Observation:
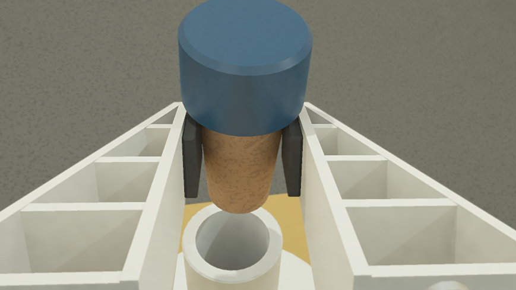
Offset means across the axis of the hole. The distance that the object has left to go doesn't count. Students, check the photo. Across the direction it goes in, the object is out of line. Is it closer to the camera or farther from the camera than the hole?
Farther
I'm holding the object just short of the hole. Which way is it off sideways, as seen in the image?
Right.
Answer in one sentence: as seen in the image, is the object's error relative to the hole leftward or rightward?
Its error is rightward.
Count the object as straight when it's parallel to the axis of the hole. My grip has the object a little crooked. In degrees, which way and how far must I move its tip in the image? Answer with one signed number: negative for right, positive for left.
-2°
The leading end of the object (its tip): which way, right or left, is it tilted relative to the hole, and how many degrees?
Left, 2°
